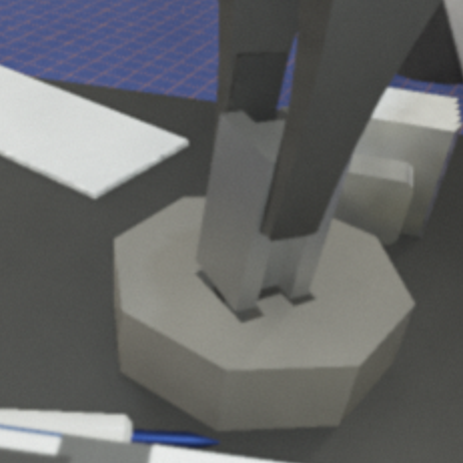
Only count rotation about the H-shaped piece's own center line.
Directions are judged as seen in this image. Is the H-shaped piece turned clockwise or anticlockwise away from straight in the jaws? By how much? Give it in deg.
Anticlockwise, 4°
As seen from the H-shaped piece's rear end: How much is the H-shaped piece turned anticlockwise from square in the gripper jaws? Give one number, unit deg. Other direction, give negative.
+4
